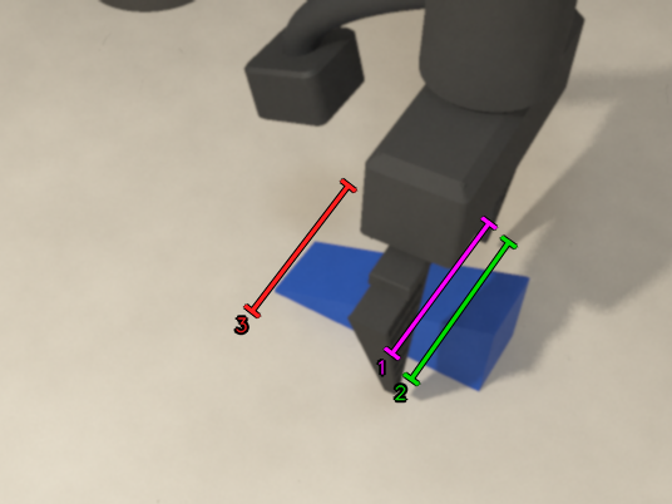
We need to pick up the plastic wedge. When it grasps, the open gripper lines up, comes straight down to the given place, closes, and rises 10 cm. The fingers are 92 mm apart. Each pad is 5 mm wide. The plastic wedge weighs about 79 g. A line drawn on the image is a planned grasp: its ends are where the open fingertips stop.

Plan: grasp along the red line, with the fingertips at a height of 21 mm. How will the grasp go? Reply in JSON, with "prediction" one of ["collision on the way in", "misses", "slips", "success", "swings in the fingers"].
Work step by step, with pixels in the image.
Open fingertips: [252, 311] and [348, 185]
Way in: clear.
Between the pads: nothing. They close 15 mm short of it.
Answer: {"prediction": "misses"}
